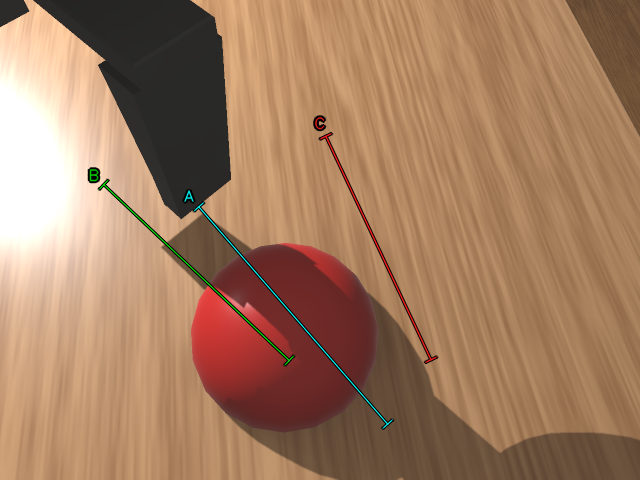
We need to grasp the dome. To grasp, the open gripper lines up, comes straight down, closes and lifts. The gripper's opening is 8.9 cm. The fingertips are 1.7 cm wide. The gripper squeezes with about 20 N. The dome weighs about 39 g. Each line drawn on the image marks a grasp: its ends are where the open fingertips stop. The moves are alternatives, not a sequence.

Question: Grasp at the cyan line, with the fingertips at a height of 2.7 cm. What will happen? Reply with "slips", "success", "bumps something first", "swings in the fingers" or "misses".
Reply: slips

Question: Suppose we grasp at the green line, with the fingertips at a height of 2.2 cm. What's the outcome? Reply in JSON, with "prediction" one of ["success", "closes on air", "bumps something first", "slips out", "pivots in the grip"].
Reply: {"prediction": "bumps something first"}
